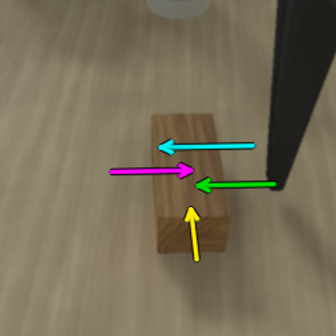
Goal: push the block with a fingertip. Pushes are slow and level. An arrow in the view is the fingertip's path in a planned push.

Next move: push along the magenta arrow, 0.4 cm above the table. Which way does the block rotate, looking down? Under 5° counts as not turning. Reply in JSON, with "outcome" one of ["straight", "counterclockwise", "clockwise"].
{"outcome": "clockwise"}
